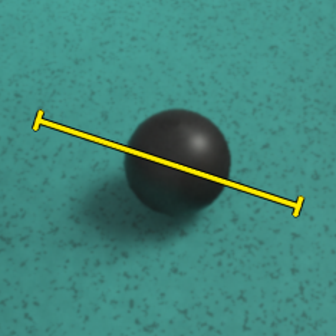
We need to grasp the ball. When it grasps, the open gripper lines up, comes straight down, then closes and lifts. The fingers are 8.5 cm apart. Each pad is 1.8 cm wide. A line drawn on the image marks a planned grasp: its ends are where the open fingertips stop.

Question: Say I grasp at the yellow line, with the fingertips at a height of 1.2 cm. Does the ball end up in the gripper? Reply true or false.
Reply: true
